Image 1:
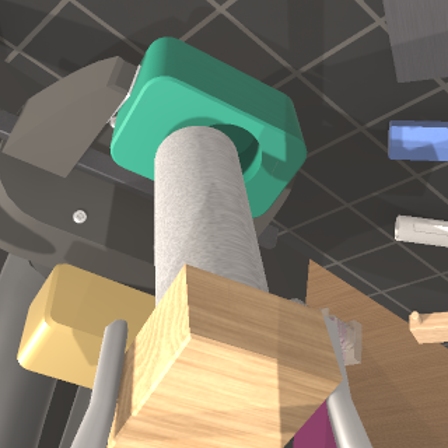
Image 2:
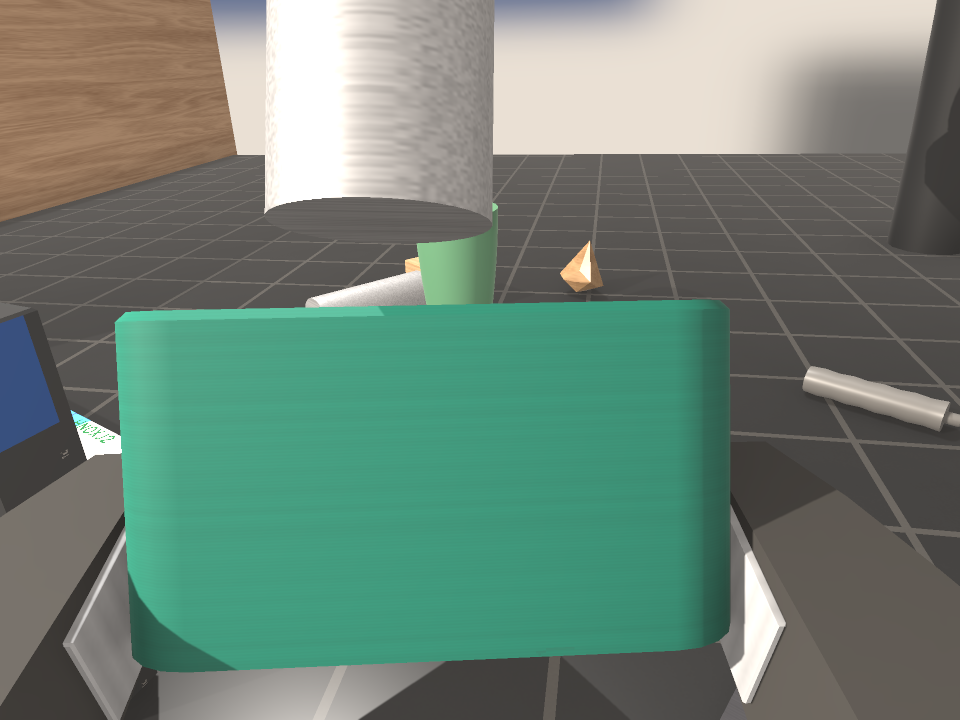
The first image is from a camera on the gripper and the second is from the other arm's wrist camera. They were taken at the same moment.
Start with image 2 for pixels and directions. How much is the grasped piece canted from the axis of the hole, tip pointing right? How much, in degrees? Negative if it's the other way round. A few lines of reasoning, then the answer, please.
Tip at [381, 224]
20 mm back along its center line: [383, 35]
If it were straight, that would be at [375, 30]
The difference has a component of 6.8 px right
At about 9.61 px/mm, that's 6.8 / 9.61 = 0.7 mm
Its back end leans asin(0.7 / 20) = 2° that way, so its tip points left
So: -2
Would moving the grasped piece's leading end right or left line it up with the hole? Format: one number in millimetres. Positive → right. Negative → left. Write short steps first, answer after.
Tip at [381, 224], hole at [468, 308]
Gap along the axis ≈ 9.1 mm
Pushed straight in, it lands at [383, 310]
Its miss has a component of 84.3 px left
Scale that way ≈ 9.41 px/mm
Offset = 84.3 / 9.41 = 9.0 mm
So: 9.0
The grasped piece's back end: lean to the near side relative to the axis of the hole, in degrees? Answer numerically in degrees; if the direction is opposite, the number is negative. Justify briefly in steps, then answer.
Tip at [381, 224]
20 mm back along its center line: [383, 35]
If it were straight, that would be at [375, 30]
The difference has a component of 4.2 px to the far side
At about 4.25 px/mm, that's 4.2 / 4.25 = 1.0 mm
Its back end leans asin(1.0 / 20) = 3° that way, so its tip points to the near side
So: -3
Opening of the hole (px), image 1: [222, 157]
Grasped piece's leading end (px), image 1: [196, 162]
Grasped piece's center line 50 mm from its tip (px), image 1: [210, 286]
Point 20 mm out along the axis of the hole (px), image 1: [225, 198]
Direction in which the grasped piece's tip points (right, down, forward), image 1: [-0.15, -0.49, 0.86]
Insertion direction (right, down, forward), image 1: [-0.10, -0.51, 0.85]
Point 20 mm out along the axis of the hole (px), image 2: [463, 117]
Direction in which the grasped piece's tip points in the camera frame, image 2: [-0.01, 1.00, 0.00]
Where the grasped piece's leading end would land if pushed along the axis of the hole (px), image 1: [196, 145]
